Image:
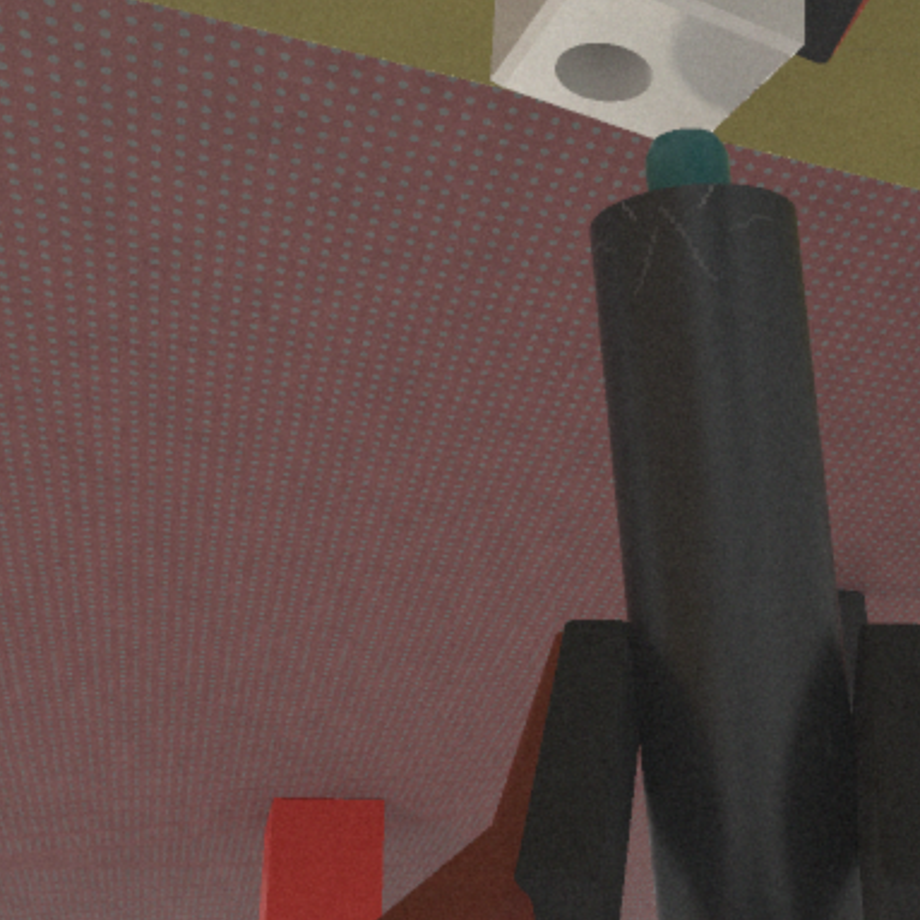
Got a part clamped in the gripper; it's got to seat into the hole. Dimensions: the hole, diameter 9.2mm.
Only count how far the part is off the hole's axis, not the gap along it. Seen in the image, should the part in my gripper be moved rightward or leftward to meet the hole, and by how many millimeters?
Leftward, 8 mm

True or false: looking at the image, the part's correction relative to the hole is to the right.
False

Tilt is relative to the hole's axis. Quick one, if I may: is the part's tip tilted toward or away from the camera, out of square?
Toward

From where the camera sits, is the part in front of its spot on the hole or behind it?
behind

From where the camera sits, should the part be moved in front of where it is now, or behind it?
in front
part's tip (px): (684, 142)
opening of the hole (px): (603, 73)
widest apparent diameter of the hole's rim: 98 px
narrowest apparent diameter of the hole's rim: 58 px
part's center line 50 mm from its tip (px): (738, 658)
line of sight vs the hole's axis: 56°
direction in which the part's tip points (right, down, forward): [-0.10, -0.99, 0.06]
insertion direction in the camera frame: [0.01, -0.98, 0.22]
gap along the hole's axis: 5 mm
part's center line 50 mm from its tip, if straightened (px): (671, 654)
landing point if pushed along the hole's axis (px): (686, 96)
